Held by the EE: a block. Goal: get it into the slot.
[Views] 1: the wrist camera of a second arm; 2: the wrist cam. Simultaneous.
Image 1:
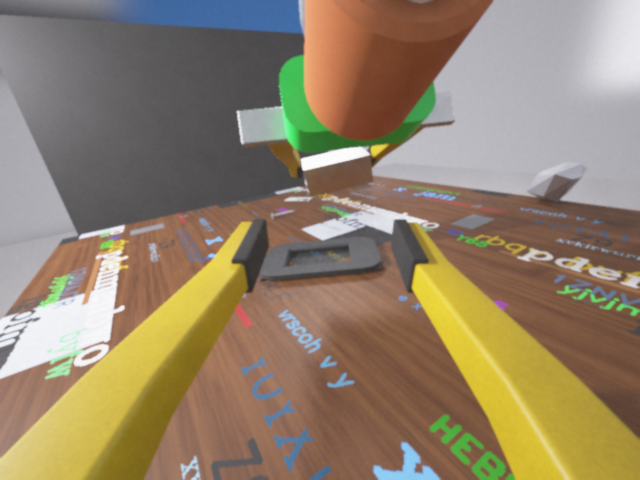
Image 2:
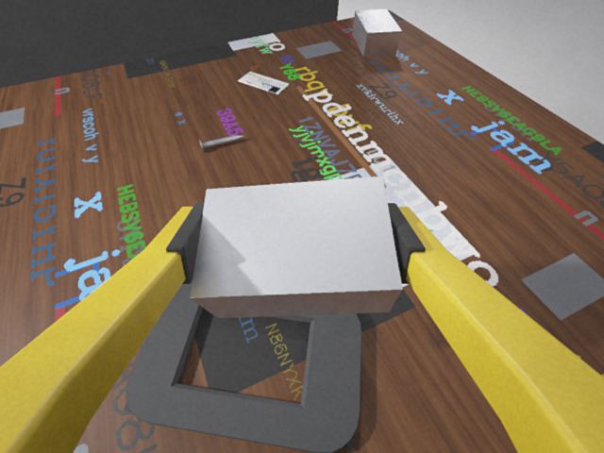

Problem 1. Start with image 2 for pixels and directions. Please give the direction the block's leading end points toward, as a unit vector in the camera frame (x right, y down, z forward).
[0.11, 0.48, 0.87]

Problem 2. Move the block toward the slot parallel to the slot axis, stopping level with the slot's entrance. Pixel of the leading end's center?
(299, 324)

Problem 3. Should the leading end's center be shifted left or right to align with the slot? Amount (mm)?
Left, 29.5 mm

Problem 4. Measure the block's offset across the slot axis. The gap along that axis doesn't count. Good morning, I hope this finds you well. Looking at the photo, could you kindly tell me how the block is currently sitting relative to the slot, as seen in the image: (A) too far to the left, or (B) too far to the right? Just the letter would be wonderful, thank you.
B

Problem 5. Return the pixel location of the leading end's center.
(300, 264)

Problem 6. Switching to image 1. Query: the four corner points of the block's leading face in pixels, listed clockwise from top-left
(305, 184), (362, 170), (373, 182), (309, 197)

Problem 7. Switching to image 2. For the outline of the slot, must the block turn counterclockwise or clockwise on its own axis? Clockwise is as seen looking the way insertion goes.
Clockwise

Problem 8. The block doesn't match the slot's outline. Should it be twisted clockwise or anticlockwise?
clockwise

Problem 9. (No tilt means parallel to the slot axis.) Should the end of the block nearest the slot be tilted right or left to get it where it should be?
left

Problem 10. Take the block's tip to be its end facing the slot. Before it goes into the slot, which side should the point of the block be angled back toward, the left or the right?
It should be angled back toward the left.

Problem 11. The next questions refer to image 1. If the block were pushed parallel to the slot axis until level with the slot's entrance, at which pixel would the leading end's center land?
(343, 244)

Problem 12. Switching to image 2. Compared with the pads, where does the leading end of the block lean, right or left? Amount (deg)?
Right, 6 degrees

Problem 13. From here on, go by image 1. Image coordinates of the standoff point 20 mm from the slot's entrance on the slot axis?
(316, 235)

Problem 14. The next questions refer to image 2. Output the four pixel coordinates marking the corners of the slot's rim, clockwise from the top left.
(202, 305), (310, 321), (300, 403), (176, 382)

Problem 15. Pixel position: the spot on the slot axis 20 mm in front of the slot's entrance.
(241, 338)

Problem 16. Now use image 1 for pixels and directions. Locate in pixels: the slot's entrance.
(319, 253)

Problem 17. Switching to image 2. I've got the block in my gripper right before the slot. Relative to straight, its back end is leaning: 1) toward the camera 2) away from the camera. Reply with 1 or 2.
1

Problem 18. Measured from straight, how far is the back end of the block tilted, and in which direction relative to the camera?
6°, toward the camera

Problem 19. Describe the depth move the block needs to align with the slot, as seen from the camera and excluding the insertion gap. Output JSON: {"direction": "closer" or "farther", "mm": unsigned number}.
{"direction": "closer", "mm": 7.1}

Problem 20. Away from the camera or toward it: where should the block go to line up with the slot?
Toward it

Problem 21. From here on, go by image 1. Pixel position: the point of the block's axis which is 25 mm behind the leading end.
(333, 157)

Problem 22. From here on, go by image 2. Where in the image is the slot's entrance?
(247, 350)

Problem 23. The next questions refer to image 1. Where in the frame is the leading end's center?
(337, 183)

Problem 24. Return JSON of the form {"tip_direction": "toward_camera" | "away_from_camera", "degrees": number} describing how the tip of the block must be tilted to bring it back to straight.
{"tip_direction": "toward_camera", "degrees": 8}
